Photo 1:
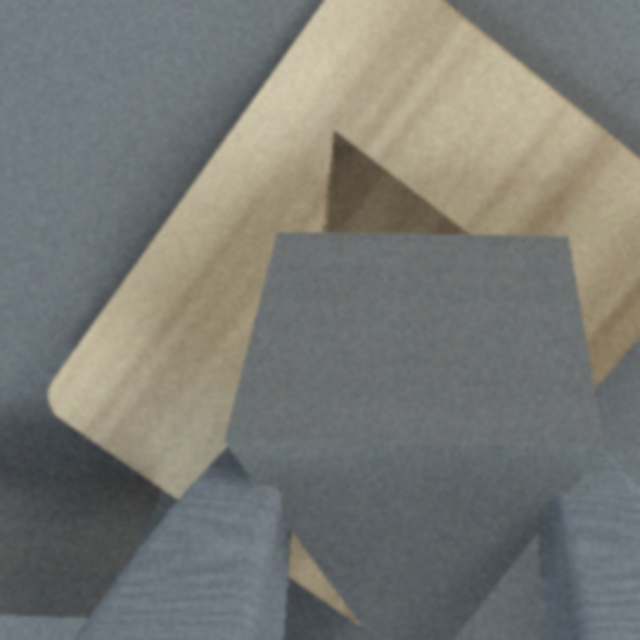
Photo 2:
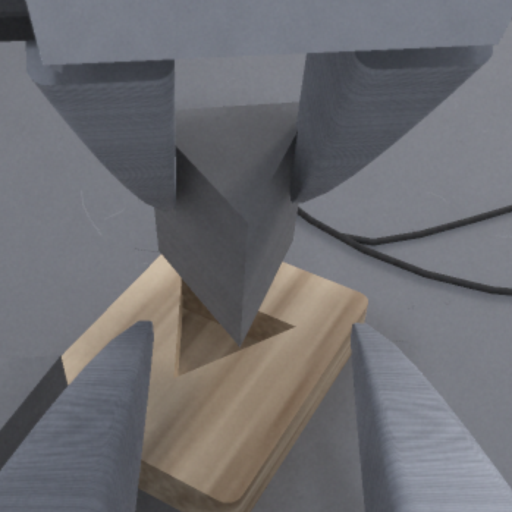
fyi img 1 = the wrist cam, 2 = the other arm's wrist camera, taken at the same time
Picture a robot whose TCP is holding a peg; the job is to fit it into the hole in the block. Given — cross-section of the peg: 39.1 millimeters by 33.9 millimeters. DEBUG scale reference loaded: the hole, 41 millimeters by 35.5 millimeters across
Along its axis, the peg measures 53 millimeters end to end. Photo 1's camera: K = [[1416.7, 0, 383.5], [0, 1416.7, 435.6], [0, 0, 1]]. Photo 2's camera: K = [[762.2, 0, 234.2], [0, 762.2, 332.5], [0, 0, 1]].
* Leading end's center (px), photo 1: (421,309)
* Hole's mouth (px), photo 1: (395,275)
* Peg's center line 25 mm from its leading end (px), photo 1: (417,400)
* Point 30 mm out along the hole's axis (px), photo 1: (391,328)
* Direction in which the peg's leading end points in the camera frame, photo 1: [0.04, -0.53, 0.85]
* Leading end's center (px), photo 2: (230,277)
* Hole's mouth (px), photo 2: (217,325)
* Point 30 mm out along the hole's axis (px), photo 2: (216,250)
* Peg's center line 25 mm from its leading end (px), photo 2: (232,222)
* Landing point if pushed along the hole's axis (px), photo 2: (230,325)
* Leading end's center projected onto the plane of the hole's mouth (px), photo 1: (421,277)

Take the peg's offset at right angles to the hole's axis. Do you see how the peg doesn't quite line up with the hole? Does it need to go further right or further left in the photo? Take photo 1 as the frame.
It needs to go further left.

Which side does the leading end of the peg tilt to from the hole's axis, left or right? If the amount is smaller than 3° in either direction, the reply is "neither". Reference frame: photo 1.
neither

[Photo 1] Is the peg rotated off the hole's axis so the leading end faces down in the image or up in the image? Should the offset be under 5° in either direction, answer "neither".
Up

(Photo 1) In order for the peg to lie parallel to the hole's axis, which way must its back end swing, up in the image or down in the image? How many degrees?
12.3° up

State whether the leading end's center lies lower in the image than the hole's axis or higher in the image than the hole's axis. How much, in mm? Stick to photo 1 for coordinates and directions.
0 mm

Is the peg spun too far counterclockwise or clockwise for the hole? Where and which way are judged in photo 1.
Counterclockwise

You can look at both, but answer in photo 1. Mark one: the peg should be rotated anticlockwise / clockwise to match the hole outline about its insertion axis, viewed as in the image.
clockwise

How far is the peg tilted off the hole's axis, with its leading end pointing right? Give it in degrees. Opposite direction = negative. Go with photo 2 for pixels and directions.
-0.6
